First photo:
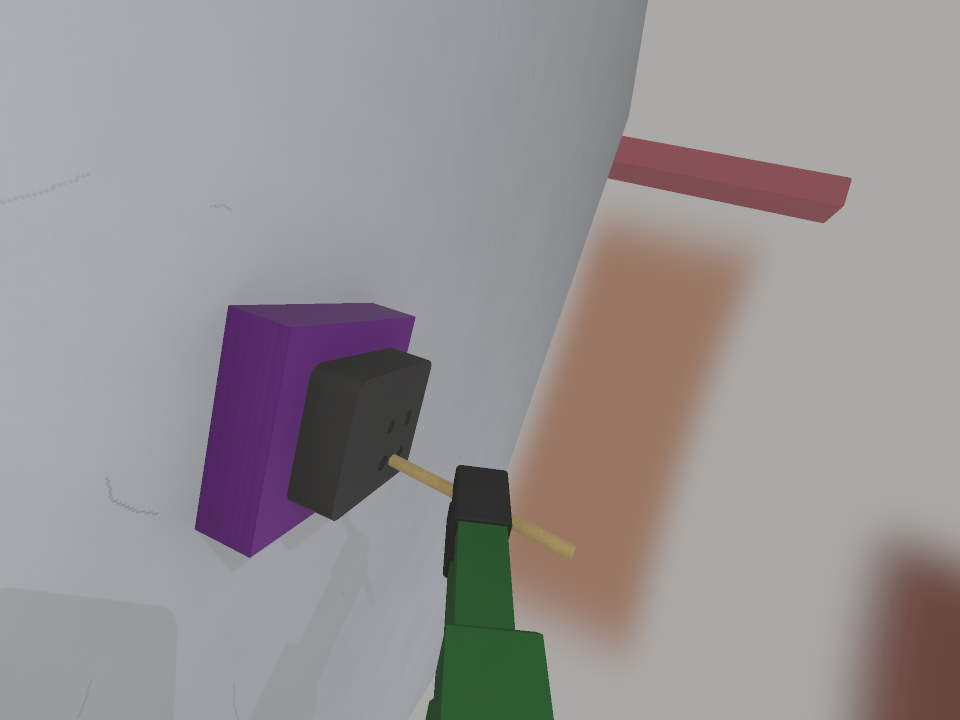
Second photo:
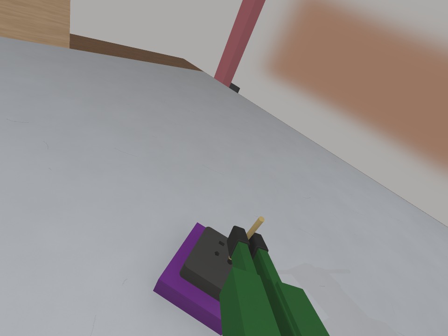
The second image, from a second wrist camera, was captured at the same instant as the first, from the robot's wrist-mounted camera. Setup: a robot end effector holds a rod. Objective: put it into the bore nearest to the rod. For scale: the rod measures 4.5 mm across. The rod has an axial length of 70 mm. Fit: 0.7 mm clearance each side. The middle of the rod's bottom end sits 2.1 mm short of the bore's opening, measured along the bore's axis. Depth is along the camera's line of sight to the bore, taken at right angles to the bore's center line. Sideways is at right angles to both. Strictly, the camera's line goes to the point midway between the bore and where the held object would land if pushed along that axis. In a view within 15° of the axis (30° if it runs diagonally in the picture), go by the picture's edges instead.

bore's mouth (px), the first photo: (382, 463)
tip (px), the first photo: (392, 460)
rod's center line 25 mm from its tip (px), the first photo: (449, 489)
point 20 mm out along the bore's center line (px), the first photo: (432, 484)
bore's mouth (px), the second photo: (230, 261)
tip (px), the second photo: (230, 257)
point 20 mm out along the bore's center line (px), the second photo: (239, 249)
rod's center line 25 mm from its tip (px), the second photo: (240, 245)
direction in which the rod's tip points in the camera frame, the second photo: [-0.30, 0.68, 0.67]
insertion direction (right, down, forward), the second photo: [-0.38, 0.77, 0.52]
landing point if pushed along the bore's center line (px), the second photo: (230, 258)
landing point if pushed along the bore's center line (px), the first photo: (387, 457)

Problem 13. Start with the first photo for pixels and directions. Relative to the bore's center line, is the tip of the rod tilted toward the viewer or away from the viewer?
away

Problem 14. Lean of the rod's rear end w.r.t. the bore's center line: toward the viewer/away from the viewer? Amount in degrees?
10.1 deg toward

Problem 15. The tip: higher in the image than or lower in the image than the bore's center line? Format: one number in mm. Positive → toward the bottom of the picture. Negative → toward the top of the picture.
-2.4

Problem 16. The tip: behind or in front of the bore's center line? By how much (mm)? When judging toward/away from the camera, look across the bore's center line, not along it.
2.1 mm behind

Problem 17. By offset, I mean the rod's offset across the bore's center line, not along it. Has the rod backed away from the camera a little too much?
Yes

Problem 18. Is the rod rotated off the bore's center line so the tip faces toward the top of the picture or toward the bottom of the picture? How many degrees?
4.2 deg up

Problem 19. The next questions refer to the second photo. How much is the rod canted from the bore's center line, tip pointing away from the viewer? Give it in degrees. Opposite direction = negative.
10.9

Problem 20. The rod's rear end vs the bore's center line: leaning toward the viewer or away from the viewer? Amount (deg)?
10.9 deg toward

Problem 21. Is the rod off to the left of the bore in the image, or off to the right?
It's off to the left.

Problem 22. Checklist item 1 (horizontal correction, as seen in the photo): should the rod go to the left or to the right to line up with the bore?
Right
